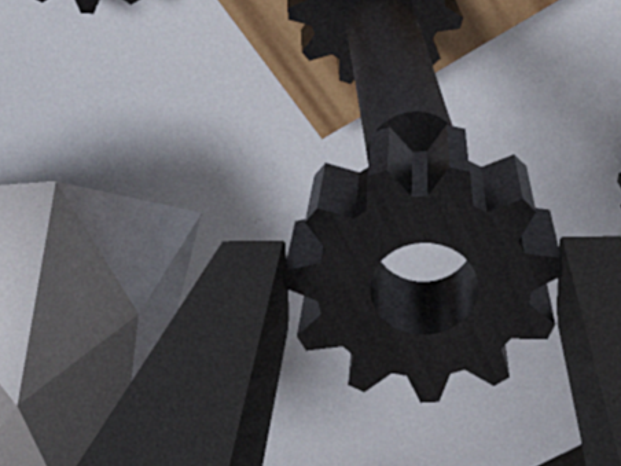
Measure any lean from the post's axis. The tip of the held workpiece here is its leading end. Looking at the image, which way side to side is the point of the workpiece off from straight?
Right
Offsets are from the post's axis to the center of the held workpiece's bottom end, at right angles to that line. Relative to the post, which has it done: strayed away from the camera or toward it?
away
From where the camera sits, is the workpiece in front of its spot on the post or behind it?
behind
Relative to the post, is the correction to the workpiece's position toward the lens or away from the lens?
Toward the lens
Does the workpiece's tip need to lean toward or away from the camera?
It needs to lean toward the camera.
